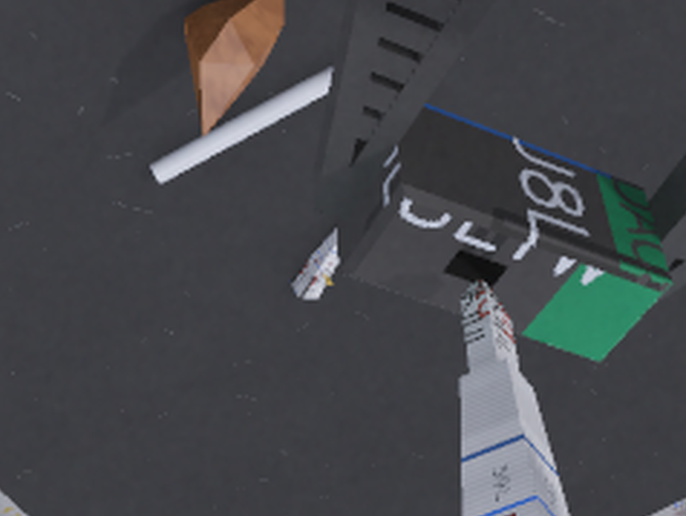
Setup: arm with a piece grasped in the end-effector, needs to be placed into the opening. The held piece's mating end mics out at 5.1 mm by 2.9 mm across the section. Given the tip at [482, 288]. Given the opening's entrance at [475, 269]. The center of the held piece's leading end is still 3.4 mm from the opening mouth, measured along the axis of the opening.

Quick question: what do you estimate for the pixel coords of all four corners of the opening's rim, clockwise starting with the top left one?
[459, 249], [508, 266], [490, 289], [442, 271]
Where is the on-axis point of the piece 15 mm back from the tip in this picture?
[500, 406]
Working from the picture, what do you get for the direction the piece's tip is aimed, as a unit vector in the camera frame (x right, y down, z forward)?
[0.00, -0.60, 0.80]
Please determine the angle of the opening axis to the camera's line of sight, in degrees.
46
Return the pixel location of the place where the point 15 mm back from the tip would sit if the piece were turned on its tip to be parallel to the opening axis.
[500, 406]
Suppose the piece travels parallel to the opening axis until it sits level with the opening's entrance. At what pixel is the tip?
[478, 264]
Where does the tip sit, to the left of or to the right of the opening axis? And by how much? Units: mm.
0.4 mm right
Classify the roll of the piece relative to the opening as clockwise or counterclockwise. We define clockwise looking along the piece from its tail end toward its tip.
clockwise
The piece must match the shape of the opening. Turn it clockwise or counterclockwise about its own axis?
counterclockwise
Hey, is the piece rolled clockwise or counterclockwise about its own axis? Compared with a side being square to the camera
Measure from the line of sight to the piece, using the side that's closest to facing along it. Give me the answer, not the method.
counterclockwise
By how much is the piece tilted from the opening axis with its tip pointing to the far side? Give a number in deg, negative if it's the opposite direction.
0
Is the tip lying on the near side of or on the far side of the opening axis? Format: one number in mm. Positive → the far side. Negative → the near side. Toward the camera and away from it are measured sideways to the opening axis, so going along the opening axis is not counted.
-0.6
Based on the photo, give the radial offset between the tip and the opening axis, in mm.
0.7
